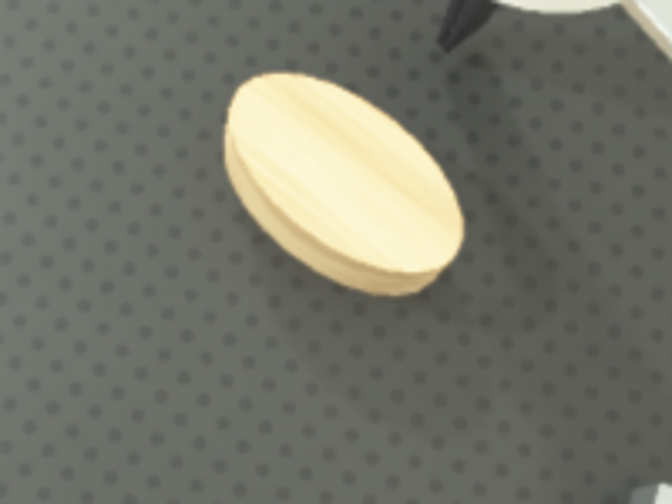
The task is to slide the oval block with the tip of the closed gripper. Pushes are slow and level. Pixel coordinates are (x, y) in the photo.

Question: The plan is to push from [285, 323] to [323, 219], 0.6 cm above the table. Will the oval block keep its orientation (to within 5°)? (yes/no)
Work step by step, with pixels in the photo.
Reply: In the photo, it goes mostly up.
The center of mass is at [337, 186]. Projected to the push's height, it's at [333, 195].
The push's line passes through the center of mass.
Pushing up, through the center of mass, slides it with almost no turn.
Answer: yes
